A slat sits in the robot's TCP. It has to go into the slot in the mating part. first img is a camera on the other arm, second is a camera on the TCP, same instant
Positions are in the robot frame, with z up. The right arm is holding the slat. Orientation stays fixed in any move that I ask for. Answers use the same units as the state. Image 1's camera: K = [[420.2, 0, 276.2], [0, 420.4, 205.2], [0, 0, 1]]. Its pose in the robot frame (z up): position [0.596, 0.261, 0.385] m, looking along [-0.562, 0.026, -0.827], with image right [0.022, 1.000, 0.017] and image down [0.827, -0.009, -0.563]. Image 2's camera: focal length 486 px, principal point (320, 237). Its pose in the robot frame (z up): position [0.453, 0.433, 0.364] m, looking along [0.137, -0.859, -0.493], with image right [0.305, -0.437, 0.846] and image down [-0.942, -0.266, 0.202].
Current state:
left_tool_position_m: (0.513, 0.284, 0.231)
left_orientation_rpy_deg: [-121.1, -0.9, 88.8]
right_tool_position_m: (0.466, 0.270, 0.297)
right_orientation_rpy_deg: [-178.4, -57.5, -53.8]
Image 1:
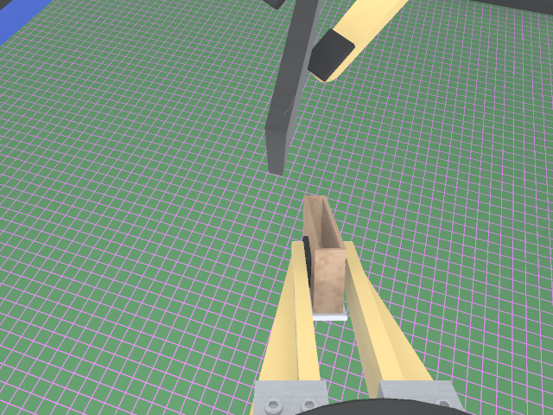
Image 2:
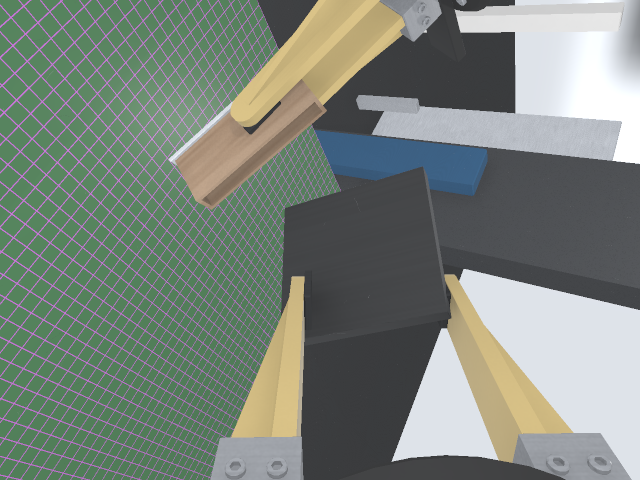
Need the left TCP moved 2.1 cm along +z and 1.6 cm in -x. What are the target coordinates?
(0.497, 0.284, 0.252)
